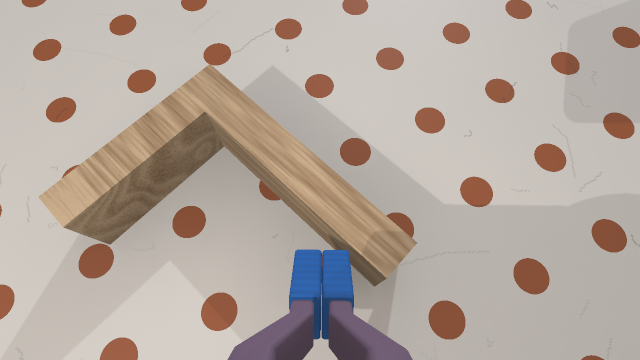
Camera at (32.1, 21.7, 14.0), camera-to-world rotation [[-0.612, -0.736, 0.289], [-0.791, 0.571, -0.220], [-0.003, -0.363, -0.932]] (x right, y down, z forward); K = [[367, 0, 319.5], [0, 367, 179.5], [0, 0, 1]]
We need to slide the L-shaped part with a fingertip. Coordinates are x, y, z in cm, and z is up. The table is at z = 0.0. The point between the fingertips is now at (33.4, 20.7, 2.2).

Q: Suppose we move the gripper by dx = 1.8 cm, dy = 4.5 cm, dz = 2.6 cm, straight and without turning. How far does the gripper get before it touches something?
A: All the way

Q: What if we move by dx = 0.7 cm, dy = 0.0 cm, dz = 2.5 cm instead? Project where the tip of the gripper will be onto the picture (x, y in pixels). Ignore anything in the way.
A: (305, 234)
